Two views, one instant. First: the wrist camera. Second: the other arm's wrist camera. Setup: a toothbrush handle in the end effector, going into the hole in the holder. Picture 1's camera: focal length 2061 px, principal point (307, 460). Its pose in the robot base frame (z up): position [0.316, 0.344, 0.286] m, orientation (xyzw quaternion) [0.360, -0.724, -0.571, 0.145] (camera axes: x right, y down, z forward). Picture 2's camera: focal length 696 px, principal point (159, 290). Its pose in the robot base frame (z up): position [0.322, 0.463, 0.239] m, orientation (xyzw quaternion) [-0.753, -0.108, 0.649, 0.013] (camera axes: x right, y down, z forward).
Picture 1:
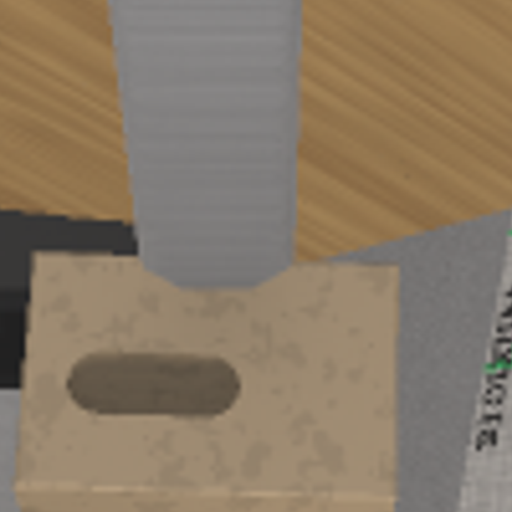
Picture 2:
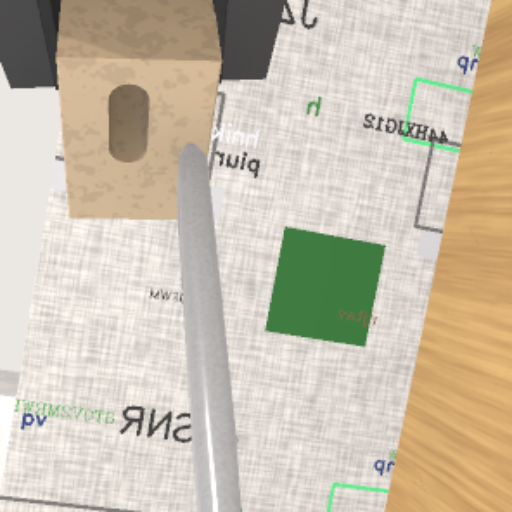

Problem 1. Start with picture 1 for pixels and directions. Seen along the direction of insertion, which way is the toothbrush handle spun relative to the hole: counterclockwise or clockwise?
It's spun counterclockwise.
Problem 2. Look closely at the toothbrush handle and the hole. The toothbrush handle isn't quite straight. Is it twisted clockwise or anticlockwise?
anticlockwise
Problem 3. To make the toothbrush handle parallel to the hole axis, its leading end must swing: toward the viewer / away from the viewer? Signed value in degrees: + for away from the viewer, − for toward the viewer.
0
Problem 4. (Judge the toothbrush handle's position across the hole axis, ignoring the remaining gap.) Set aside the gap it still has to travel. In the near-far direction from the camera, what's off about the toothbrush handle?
It's too far from the camera.
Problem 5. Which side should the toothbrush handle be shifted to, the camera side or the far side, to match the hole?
The camera side, 8.2 mm.
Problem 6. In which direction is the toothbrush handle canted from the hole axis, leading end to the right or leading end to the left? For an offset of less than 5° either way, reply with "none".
none
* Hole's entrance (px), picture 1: (153, 384)
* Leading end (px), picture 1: (218, 276)
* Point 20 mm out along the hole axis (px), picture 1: (139, 270)
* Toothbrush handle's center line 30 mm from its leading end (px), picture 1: (208, 74)
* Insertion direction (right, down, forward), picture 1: [-0.02, 0.38, 0.93]
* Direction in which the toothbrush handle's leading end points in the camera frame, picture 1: [-0.02, 0.38, 0.93]
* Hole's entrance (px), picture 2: (128, 125)
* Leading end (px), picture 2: (190, 163)
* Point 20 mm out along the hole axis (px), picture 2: (129, 235)
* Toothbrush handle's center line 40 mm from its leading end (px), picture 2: (211, 418)
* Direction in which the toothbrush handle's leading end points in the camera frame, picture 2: [-0.03, -0.81, 0.58]
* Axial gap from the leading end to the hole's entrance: 2.2 mm
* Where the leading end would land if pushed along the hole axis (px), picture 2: (189, 152)
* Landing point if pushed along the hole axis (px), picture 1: (218, 288)
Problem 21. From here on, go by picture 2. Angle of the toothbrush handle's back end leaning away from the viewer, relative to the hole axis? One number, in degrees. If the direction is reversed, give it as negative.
0
